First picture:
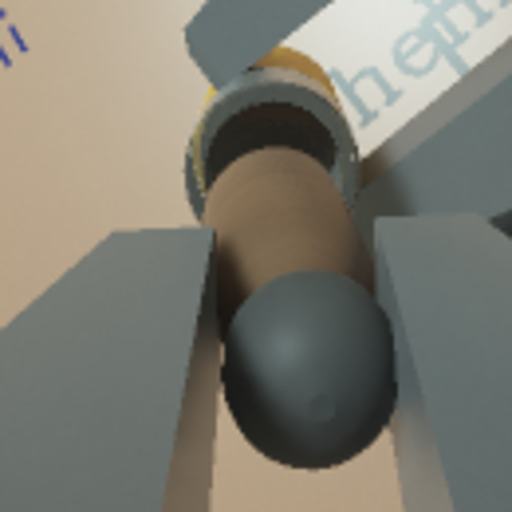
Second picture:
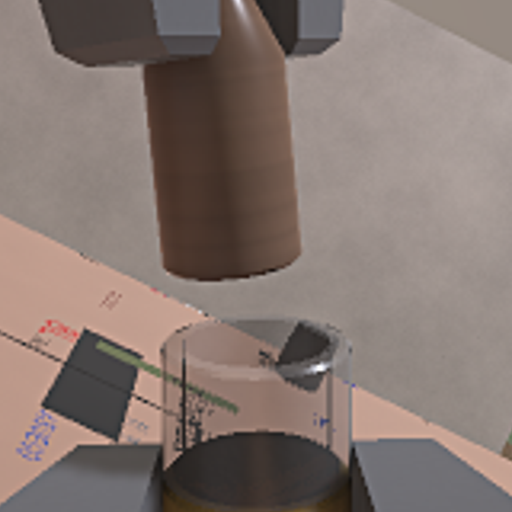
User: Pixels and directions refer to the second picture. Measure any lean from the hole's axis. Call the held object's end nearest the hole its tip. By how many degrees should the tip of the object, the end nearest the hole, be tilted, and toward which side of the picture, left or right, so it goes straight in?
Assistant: 5.0° to the left

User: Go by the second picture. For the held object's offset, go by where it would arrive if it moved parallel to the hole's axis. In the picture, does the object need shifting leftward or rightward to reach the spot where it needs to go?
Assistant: It needs shifting rightward.

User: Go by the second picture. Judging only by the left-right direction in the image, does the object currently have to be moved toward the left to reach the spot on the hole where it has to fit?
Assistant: No

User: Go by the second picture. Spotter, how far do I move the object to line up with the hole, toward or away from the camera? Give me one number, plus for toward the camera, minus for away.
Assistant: +2 mm
